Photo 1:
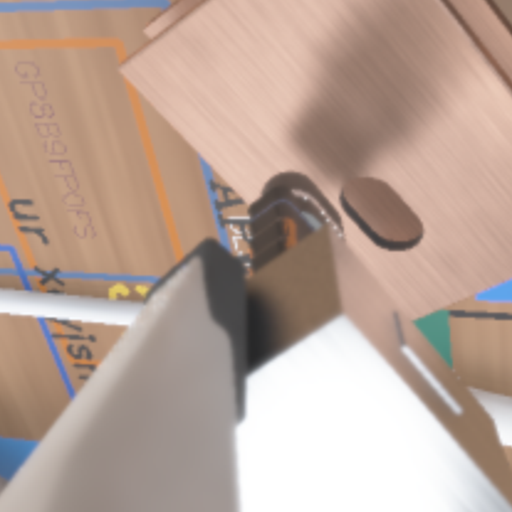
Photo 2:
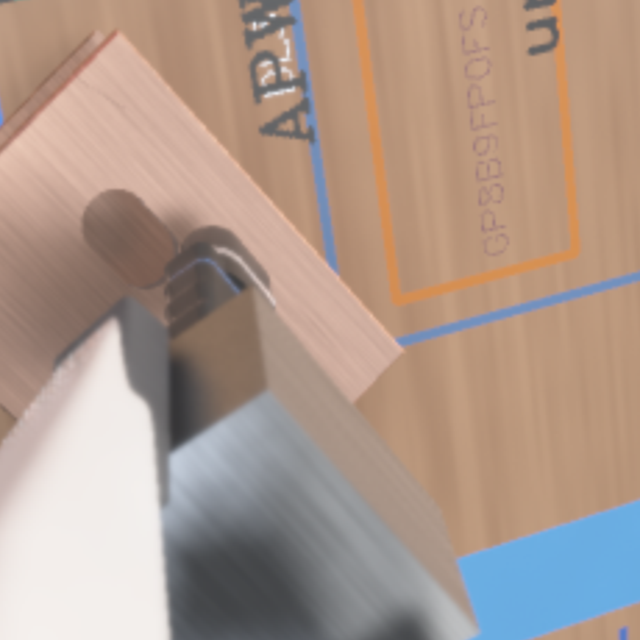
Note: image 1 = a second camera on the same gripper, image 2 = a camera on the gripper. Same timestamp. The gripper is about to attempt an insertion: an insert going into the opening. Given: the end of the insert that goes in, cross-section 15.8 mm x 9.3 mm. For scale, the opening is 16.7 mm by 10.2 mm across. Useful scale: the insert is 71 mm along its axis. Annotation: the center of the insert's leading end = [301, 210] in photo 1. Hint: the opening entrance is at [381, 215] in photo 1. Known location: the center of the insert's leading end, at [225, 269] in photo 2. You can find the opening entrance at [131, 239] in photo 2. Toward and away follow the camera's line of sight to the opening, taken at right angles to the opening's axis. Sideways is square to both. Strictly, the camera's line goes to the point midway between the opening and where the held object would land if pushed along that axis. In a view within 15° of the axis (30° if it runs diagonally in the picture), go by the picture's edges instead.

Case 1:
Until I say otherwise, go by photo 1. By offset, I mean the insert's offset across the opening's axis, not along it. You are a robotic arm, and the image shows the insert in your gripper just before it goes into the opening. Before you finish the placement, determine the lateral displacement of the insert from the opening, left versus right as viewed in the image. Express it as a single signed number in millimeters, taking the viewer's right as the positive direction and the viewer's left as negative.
-13 mm
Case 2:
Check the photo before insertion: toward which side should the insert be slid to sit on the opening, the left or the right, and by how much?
The right, 13 mm
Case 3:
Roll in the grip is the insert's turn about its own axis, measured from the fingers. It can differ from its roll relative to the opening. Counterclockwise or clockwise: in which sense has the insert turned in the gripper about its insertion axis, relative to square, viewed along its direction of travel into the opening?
Clockwise
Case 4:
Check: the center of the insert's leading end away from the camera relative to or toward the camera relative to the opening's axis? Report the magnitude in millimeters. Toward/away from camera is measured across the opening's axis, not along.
toward, 1 mm
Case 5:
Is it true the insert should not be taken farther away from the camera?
No
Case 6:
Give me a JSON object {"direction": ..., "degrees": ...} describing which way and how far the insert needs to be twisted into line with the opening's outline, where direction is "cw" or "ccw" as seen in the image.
{"direction": "ccw", "degrees": 3}
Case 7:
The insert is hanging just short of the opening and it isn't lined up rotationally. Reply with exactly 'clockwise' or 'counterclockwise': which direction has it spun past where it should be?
clockwise
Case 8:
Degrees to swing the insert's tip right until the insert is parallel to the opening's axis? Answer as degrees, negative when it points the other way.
12
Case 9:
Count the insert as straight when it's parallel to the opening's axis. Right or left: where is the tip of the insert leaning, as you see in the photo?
left
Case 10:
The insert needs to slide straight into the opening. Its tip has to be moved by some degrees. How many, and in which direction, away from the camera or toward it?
18 degrees, toward the camera.
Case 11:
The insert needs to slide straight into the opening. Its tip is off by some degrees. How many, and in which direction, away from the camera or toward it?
18 degrees, away from the camera.
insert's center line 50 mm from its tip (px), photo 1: [321, 382]
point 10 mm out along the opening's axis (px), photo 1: [369, 253]
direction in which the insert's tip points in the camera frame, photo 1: [-0.01, -0.51, 0.86]
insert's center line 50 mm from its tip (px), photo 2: [246, 464]
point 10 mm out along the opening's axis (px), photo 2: [149, 250]
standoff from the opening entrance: 7 mm
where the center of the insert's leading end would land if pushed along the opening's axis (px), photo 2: [209, 261]
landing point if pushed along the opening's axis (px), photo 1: [311, 184]
